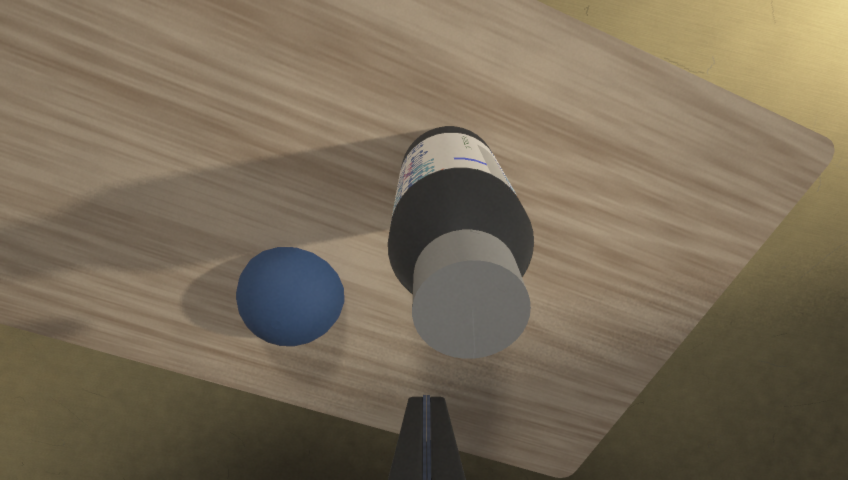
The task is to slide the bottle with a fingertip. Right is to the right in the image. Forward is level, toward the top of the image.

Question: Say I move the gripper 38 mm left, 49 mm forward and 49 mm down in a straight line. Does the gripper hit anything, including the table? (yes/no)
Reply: no
